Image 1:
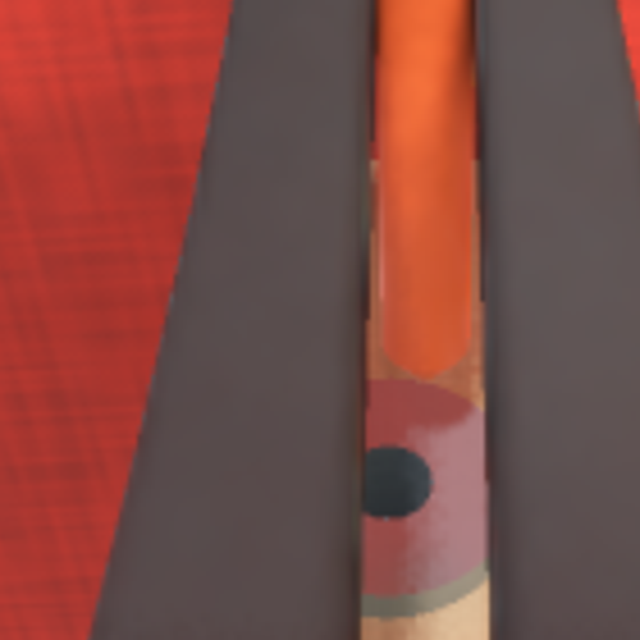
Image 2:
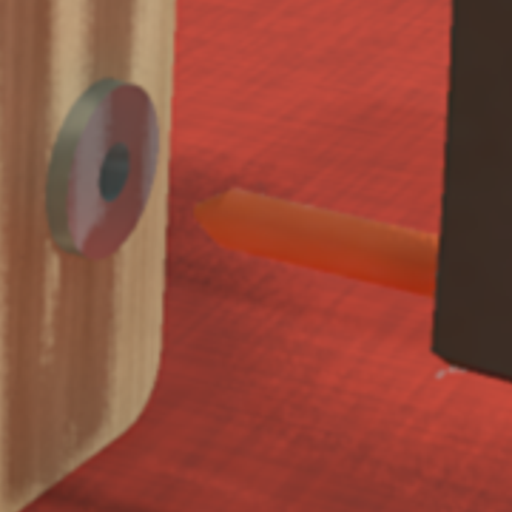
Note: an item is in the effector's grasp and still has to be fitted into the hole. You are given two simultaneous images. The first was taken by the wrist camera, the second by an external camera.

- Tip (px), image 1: [425, 371]
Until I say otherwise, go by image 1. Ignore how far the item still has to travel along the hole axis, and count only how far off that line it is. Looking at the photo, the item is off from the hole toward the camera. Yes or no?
No
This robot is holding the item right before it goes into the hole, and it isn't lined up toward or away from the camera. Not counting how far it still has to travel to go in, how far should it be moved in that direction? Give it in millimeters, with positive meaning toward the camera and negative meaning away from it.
+0.6 mm
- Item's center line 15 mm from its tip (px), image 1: [425, 190]
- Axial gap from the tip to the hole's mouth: 9.3 mm
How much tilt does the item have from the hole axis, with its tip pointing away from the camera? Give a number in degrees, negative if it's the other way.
1
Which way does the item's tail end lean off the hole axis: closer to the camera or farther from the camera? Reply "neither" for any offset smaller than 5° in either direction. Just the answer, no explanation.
neither
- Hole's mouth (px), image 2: [114, 172]
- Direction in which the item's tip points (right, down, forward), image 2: [-0.86, -0.21, 0.47]
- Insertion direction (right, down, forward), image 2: [-0.86, -0.22, 0.46]
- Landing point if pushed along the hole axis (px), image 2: [101, 186]
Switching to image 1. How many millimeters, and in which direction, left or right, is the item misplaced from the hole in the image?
2.2 mm, right
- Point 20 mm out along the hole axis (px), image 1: [385, 251]
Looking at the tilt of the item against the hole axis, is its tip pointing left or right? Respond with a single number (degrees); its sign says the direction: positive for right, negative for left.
0
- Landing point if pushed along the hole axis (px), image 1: [425, 473]
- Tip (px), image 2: [197, 210]
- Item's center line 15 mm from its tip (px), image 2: [360, 249]
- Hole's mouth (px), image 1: [389, 482]
